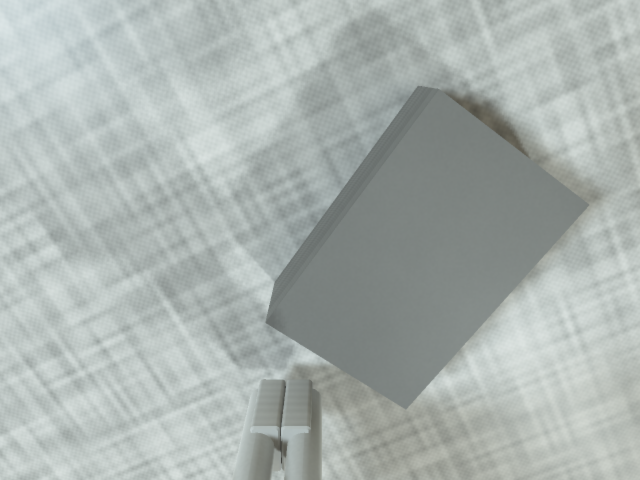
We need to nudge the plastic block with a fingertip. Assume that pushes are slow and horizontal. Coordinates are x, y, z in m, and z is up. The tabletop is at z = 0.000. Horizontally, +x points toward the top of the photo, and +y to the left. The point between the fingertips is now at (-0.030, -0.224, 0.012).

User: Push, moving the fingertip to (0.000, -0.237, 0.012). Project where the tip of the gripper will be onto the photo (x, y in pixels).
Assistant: (333, 300)

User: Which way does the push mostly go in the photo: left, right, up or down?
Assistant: up

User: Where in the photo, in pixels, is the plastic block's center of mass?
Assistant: (411, 248)

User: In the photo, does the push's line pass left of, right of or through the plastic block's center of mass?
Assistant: Left of it

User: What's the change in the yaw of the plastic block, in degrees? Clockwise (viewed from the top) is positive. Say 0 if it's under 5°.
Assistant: 8

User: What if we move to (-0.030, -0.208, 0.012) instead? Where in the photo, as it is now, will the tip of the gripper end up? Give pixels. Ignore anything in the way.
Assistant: (227, 399)
